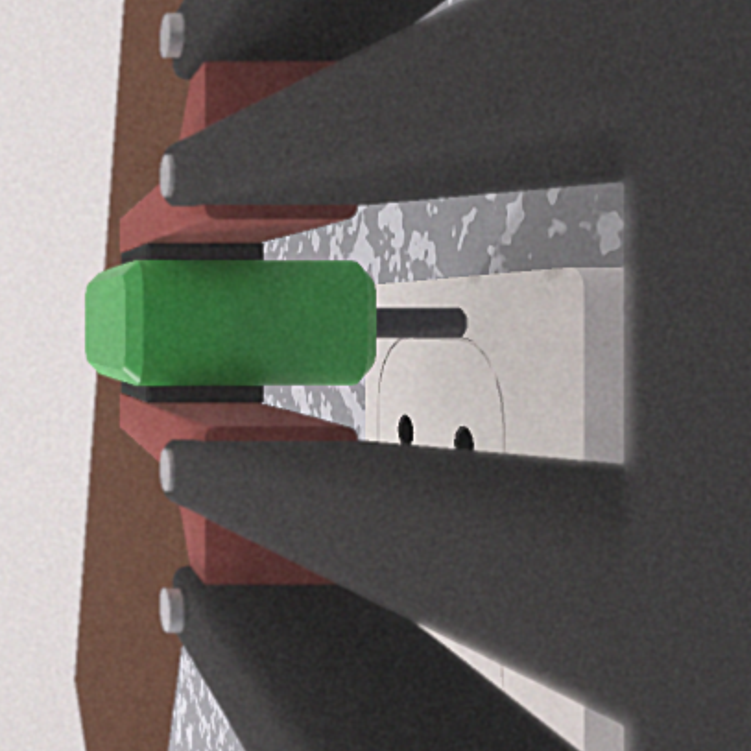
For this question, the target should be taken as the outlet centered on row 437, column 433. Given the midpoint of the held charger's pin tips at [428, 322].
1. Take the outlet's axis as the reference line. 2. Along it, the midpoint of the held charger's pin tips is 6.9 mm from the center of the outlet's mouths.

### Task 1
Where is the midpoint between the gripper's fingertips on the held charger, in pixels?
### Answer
[171, 322]
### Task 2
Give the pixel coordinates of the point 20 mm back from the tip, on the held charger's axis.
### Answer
[293, 322]
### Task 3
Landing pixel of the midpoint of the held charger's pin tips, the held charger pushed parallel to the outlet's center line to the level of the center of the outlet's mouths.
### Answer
[474, 322]
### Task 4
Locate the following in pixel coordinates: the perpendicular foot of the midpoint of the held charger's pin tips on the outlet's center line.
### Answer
[390, 437]
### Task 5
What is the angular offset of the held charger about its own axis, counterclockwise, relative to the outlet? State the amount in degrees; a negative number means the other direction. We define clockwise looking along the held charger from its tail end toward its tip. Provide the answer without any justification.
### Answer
0
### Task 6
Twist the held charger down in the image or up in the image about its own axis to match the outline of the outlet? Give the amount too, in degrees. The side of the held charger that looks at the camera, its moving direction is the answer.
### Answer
0 degrees
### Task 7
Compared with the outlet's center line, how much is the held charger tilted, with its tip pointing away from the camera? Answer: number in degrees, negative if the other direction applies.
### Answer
0
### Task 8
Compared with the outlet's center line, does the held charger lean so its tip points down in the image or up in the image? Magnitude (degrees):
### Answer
0 degrees
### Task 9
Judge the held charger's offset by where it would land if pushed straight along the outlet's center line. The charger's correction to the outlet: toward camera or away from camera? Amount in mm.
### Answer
Away from camera, 13.6 mm.
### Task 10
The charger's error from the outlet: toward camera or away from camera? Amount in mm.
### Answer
Toward camera, 13.6 mm.
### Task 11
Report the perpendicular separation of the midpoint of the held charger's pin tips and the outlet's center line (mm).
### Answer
22.4
